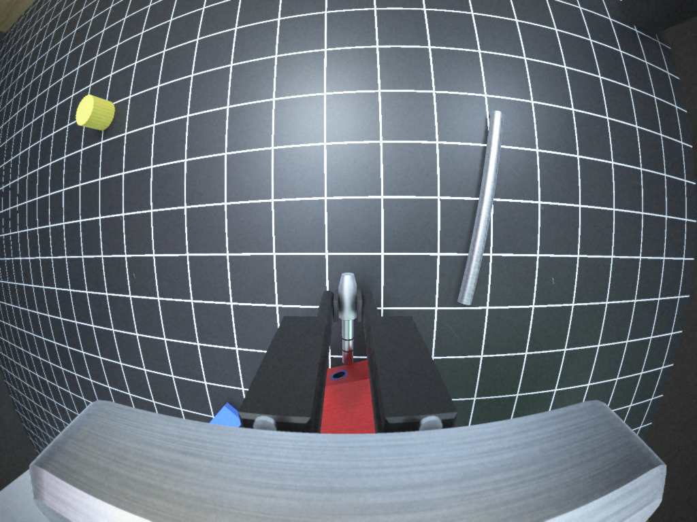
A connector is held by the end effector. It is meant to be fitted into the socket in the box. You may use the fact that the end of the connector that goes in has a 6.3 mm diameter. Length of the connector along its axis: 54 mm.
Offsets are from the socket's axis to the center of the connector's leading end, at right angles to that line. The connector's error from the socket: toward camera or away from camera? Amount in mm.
Away from camera, 10.0 mm.

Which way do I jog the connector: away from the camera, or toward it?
toward

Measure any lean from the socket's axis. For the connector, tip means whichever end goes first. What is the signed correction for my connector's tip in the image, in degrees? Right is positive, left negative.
16°

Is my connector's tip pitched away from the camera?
Yes.

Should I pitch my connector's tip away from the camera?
No.

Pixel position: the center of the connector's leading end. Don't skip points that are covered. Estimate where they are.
(347, 363)

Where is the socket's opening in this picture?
(338, 375)

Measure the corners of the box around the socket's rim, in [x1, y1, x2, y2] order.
[332, 371, 345, 378]

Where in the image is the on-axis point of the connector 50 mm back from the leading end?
(347, 281)

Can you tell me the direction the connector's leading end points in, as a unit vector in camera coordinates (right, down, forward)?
[0.00, 0.97, 0.23]

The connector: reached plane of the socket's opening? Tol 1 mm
yes

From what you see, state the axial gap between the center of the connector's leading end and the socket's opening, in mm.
0.9 mm

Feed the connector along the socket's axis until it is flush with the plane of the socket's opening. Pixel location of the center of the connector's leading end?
(348, 364)

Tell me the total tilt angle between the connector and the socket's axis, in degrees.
19 degrees
